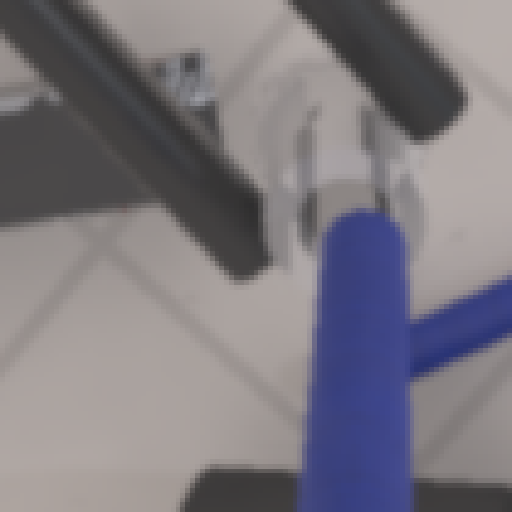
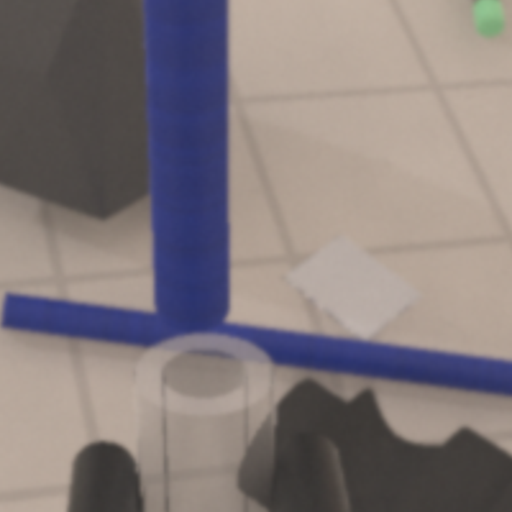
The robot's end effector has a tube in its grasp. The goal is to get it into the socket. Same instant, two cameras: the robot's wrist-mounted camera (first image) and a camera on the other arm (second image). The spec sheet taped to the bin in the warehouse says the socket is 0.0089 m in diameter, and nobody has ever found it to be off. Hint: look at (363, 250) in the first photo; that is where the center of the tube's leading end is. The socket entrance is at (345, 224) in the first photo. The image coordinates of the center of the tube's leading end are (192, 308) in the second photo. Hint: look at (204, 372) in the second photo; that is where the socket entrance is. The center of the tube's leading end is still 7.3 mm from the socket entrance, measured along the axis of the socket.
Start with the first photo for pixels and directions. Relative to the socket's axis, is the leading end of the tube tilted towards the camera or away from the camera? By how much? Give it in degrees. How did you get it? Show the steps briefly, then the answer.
If it were straight, the tube would be seen about 19° from end-on
It's seen about 17° from end-on
Its rear end leans 19 - 17 = 2° towards the camera, so its leading end points away from the camera
Answer: 2 degrees away
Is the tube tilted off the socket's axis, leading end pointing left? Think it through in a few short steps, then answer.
Leading end at (363, 250)
50 mm back along its center line: (357, 449)
If it were straight, that would be at (385, 479)
The difference has a component of 24.9 px left
At about 14.03 px/mm, that's 24.9 / 14.03 = 1.8 mm
Its rear end leans asin(1.8 / 50) = 2° that way, so its leading end points right
Answer: No
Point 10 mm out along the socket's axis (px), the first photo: (348, 260)
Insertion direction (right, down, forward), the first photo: [0.01, -0.29, 0.96]
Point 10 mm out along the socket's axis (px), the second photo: (202, 290)
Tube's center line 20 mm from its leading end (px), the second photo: (188, 138)
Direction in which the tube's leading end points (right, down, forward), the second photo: [0.03, 0.86, 0.51]
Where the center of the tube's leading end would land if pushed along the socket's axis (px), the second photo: (193, 368)
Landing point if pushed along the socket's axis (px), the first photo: (361, 224)
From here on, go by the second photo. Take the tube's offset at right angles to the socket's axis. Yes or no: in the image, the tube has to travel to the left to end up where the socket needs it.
No
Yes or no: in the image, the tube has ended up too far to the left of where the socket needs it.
Yes
